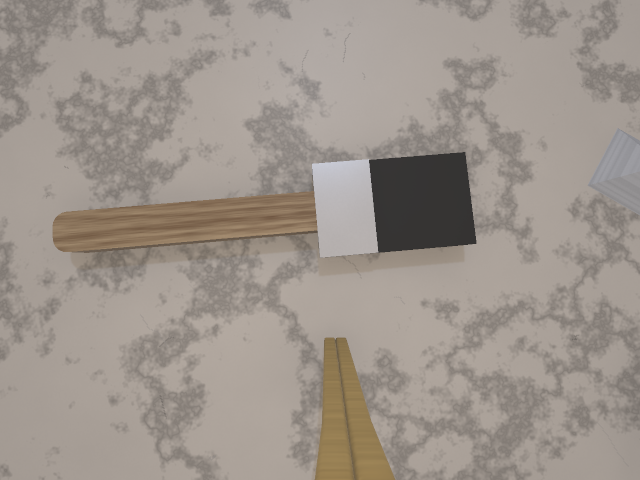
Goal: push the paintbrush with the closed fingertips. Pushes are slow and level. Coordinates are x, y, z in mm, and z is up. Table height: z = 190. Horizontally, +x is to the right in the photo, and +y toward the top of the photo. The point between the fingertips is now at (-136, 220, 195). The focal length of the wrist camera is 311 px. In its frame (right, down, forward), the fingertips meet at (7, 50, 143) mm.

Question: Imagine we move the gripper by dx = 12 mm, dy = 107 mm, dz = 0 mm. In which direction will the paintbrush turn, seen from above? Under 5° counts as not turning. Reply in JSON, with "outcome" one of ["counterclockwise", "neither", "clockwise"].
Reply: {"outcome": "counterclockwise"}
